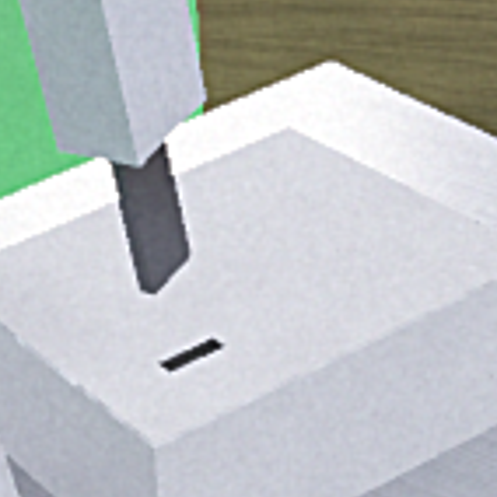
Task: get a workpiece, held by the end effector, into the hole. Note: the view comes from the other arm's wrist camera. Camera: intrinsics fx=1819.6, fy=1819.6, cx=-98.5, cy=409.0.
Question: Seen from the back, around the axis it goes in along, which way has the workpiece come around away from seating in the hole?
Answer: Counterclockwise

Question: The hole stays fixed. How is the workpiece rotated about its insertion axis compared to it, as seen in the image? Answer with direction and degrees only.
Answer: counterclockwise 21 degrees

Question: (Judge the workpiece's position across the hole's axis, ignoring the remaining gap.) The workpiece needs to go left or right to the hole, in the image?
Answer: Right

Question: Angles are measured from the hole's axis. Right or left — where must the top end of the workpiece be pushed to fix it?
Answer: It must be pushed to the right.

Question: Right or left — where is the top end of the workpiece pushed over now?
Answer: It is pushed over to the left.

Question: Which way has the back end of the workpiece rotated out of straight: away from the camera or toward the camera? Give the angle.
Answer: Toward the camera, 4°

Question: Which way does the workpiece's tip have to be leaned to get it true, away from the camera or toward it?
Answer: Toward

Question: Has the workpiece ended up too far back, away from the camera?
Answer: No

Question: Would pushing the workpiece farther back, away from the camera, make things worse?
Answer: No

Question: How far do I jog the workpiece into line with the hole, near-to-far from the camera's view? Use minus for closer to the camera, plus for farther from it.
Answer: +6.4 mm
